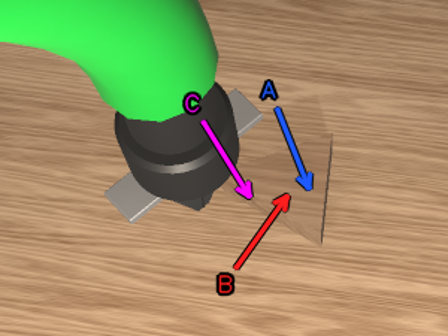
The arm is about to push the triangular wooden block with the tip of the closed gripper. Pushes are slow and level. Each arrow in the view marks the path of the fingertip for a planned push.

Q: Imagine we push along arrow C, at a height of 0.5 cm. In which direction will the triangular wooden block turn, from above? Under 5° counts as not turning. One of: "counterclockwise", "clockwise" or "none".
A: counterclockwise
